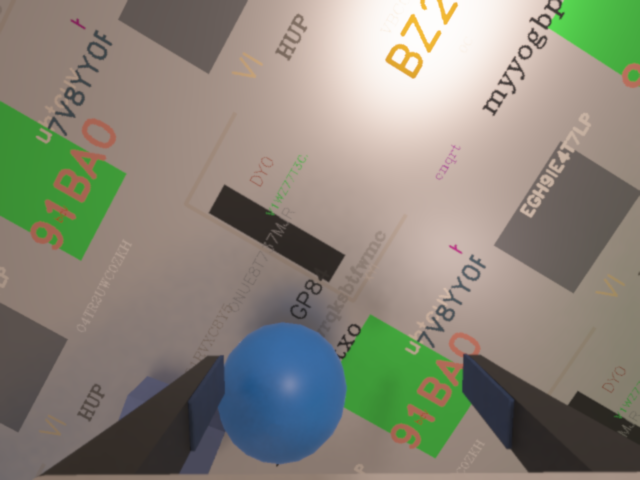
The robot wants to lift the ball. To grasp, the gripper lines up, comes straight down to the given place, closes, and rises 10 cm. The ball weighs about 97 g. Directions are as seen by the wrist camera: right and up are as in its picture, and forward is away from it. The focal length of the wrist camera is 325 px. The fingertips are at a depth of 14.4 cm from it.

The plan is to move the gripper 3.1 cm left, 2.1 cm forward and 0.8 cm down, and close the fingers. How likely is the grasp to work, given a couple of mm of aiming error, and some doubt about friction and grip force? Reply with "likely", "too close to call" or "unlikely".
likely

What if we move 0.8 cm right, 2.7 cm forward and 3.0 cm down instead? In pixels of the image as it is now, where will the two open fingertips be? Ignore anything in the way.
[254, 410] and [454, 409]

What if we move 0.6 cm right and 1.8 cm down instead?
[237, 414] and [475, 412]

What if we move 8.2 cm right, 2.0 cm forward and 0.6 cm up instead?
[399, 345] and [607, 344]

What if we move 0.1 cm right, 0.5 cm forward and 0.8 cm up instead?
[230, 351] and [459, 350]

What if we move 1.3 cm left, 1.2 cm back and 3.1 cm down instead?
[184, 462] and [443, 461]

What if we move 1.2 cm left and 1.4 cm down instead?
[198, 405] and [435, 404]
